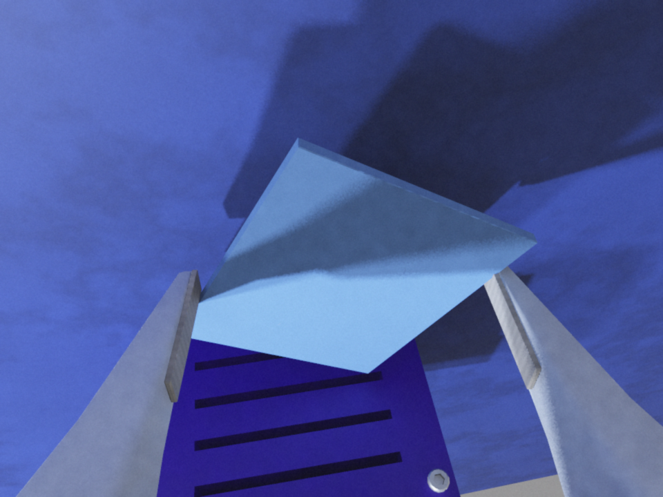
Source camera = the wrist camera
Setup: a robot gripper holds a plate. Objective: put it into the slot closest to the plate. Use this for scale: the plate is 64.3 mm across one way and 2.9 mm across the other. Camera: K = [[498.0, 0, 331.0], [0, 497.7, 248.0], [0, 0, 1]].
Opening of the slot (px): (290, 389)
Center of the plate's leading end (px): (281, 352)
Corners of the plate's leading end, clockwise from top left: (179, 327), (366, 365), (367, 373), (178, 336)
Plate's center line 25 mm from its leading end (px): (319, 312)
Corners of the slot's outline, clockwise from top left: (194, 399), (381, 371), (383, 379), (194, 409)
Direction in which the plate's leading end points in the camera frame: [-0.50, 0.58, 0.65]
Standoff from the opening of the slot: 21.9 mm
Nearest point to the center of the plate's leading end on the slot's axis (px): (285, 362)
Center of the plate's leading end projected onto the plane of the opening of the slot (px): (286, 379)
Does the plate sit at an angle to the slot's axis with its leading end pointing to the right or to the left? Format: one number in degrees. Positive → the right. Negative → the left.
-30
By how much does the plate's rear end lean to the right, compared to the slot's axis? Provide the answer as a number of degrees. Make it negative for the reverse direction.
30
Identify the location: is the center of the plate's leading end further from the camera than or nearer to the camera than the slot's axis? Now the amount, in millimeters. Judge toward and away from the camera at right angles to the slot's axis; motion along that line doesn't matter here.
3.8 mm further
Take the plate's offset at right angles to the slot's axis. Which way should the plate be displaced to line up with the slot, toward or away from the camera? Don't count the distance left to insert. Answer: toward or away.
toward
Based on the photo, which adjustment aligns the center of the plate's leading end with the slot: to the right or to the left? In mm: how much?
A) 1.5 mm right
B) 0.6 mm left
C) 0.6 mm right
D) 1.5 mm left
C
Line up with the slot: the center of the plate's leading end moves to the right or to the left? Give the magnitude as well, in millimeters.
0.6 mm right
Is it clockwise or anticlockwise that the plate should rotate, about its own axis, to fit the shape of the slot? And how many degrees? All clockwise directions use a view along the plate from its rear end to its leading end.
6 deg anticlockwise
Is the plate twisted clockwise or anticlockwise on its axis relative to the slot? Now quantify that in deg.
6 deg clockwise
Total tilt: 30 deg
